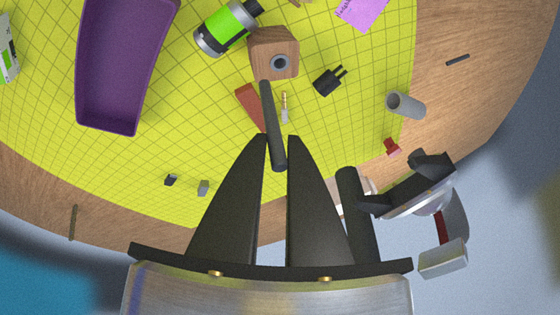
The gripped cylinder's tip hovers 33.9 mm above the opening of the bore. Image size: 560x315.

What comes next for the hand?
Swing the gripped cylinder's back end 4 degrees right and 3 degrees farther from the camera, pivoting on its tip. Shift the gripped cylinder 19 mm right and 10 mm farther from the camera. Then guide it straight in.
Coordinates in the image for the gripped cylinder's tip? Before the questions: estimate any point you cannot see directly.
[264, 83]
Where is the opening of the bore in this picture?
[280, 63]
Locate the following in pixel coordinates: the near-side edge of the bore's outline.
[278, 58]
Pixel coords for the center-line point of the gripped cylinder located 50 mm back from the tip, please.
[273, 130]
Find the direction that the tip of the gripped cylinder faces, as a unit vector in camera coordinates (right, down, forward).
[-0.16, -0.81, 0.57]
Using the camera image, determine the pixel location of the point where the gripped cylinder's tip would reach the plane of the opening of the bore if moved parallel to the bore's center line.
[257, 62]
